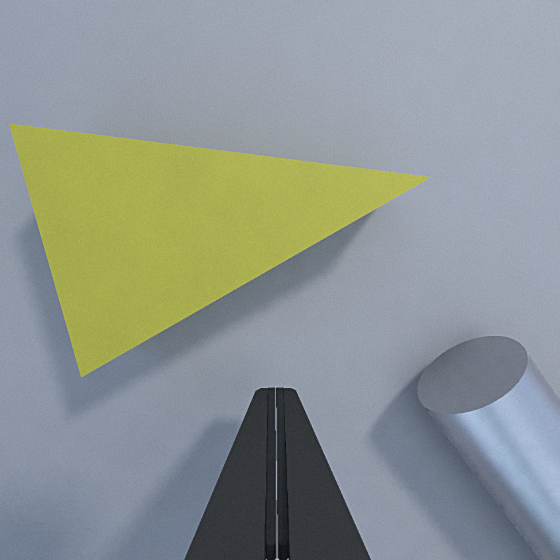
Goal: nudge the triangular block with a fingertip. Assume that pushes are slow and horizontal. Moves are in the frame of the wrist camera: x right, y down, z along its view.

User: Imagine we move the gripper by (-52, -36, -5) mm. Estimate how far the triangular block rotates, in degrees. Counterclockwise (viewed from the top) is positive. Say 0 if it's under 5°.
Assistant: -31
